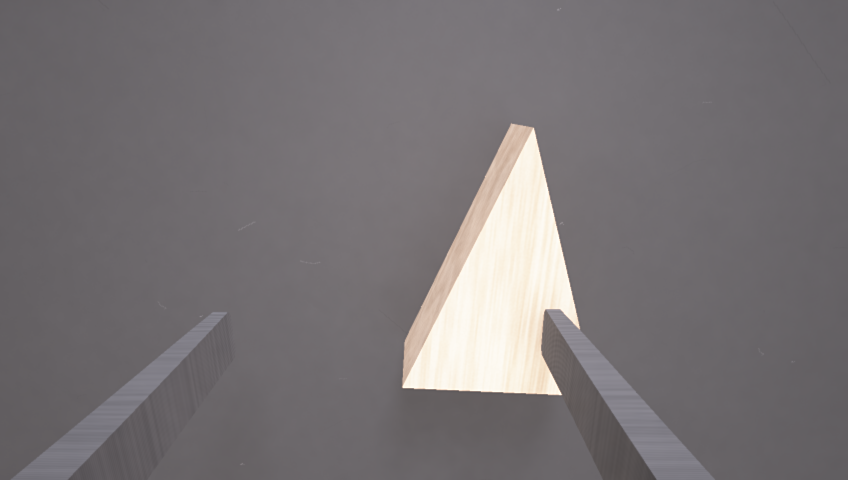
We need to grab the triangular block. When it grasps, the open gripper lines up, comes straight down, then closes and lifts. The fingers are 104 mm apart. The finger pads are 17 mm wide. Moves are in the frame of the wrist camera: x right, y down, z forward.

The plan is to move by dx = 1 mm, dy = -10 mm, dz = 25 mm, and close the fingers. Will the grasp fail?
Yes.

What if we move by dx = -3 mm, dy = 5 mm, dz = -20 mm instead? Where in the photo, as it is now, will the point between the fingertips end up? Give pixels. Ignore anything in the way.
(371, 362)

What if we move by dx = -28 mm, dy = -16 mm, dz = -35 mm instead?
(269, 299)

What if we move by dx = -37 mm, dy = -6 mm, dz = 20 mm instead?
(296, 304)
